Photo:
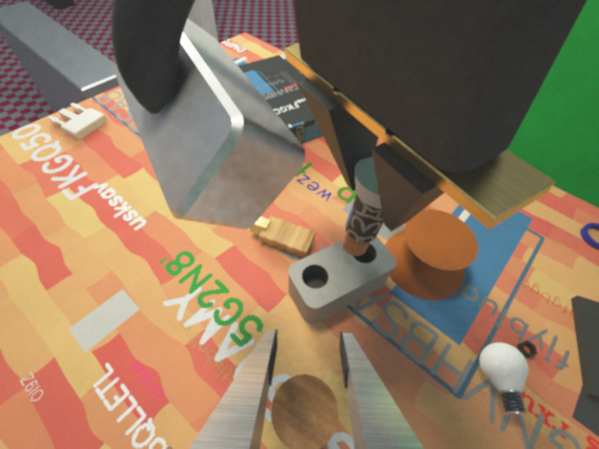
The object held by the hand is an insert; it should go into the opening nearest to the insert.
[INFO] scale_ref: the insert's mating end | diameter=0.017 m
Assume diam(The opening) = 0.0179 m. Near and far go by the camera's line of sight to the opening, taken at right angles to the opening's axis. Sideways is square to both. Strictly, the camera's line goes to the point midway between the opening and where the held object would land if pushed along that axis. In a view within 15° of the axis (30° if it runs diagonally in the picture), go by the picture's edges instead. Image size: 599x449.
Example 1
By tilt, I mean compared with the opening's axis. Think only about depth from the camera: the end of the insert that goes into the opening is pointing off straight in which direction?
Toward the camera
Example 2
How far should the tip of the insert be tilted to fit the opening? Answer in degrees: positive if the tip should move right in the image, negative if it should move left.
+3°
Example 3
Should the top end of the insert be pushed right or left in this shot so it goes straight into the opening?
Left.
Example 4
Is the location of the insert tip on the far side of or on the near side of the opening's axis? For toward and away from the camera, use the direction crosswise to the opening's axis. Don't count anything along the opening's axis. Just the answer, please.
near side
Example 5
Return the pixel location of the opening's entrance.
(364, 252)
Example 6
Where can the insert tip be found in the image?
(353, 245)
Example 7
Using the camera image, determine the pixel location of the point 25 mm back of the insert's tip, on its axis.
(364, 222)
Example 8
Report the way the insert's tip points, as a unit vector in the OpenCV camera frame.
[-0.12, 0.62, 0.78]
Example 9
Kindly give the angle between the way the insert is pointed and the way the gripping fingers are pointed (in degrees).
15
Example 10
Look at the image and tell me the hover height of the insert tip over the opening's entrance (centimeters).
1.0
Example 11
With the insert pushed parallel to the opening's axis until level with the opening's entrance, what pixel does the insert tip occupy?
(351, 253)
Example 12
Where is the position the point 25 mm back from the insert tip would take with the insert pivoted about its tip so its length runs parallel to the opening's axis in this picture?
(361, 224)
